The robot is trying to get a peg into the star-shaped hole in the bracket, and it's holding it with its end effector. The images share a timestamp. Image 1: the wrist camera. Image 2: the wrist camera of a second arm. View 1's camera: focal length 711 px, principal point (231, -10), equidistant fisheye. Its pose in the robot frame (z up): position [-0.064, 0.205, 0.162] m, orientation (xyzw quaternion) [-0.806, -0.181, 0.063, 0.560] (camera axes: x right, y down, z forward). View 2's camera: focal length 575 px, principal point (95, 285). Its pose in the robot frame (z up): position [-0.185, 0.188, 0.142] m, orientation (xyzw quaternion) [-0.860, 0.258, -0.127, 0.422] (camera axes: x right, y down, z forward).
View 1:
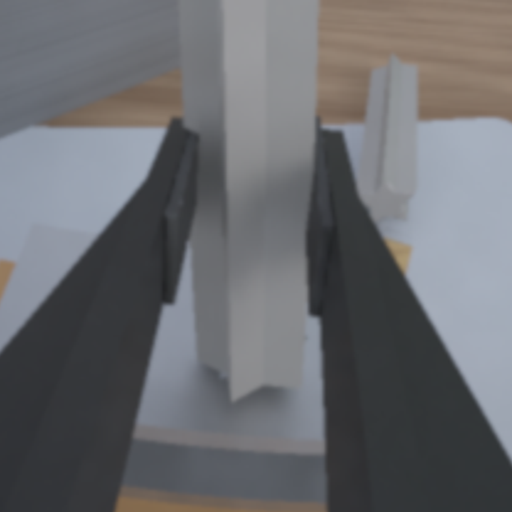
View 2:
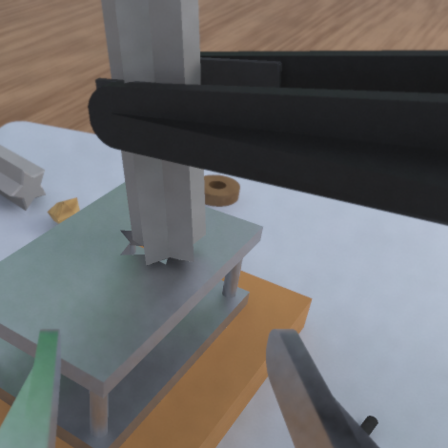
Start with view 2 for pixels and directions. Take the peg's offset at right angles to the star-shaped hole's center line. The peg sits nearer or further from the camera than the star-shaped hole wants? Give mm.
Nearer, 3.5 mm.
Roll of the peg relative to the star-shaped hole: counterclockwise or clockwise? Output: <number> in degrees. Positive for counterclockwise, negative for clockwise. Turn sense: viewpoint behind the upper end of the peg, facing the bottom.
+15
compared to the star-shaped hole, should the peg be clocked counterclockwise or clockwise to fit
clockwise
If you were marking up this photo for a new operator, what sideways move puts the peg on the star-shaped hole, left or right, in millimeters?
Left, 5.8 mm
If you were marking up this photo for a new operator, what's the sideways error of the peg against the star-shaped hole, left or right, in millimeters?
Right, 5.8 mm
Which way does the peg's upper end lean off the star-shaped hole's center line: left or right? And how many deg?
8° left
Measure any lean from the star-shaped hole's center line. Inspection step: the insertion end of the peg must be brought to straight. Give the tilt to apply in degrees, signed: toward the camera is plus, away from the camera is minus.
3°
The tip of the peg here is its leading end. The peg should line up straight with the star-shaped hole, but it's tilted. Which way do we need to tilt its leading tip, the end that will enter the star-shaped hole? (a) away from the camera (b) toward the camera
b
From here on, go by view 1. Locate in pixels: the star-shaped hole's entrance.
(255, 345)
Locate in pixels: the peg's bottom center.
(254, 365)
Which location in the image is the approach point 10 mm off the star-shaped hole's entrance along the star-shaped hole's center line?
(261, 316)
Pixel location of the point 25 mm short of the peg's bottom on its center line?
(255, 276)
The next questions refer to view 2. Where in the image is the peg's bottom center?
(169, 246)
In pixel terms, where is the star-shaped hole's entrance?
(151, 242)
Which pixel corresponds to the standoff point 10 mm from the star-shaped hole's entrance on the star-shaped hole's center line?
(153, 215)
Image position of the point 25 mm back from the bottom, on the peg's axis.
(163, 176)
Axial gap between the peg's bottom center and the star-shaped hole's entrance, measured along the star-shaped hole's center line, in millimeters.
1.4 mm
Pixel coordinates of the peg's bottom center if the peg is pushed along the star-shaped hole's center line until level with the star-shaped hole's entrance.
(169, 250)
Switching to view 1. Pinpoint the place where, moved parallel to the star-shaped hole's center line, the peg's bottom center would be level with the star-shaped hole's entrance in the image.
(254, 369)
